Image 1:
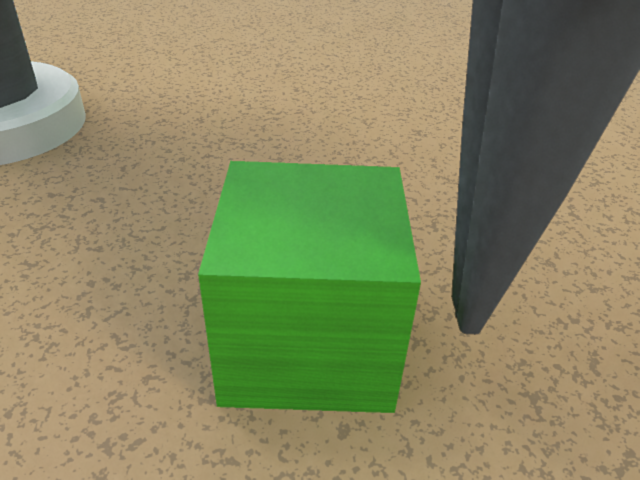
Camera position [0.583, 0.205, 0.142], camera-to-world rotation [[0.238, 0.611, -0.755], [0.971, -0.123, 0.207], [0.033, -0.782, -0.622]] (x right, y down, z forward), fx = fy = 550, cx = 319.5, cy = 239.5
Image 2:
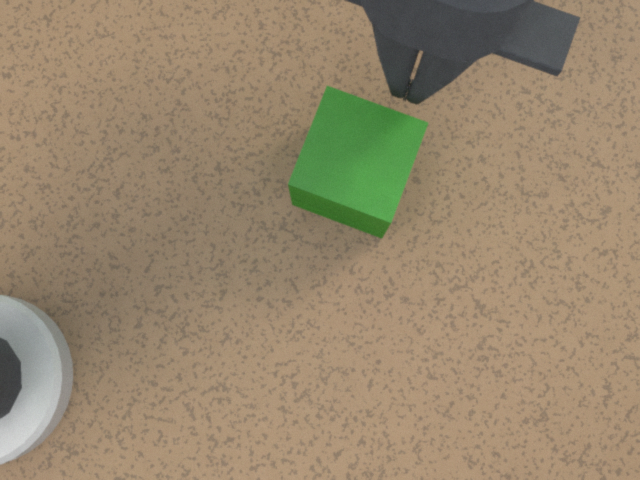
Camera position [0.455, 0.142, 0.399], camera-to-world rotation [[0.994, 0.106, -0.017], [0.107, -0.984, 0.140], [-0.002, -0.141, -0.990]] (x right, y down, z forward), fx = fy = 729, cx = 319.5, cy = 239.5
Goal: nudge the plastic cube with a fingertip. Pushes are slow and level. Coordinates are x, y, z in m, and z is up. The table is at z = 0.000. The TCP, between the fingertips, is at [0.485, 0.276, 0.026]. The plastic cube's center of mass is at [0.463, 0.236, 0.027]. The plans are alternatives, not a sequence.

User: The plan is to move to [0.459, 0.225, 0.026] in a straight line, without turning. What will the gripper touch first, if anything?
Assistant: The plastic cube

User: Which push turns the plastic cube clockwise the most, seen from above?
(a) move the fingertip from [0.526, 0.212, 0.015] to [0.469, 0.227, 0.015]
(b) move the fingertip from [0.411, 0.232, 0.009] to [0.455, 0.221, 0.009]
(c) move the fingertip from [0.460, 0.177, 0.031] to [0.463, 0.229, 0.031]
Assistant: (a)

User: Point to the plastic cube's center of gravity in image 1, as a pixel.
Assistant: [310, 283]

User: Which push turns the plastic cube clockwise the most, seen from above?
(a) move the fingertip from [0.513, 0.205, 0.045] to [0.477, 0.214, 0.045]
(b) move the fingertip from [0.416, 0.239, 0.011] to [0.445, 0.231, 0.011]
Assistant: (a)

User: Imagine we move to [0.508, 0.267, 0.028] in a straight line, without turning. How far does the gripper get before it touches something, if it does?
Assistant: All the way

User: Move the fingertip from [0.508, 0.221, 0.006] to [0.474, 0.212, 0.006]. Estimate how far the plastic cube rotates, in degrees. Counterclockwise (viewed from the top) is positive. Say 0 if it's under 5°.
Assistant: -34

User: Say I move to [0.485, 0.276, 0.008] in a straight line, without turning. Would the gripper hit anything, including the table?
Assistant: No.

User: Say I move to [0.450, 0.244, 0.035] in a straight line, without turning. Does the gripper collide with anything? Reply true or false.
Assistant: true

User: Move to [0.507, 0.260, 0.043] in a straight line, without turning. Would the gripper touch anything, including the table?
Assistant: No.

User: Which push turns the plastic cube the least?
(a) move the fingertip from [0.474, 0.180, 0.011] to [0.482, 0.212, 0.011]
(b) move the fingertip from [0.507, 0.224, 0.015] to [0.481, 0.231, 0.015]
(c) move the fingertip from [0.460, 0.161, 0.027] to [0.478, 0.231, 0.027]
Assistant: (b)
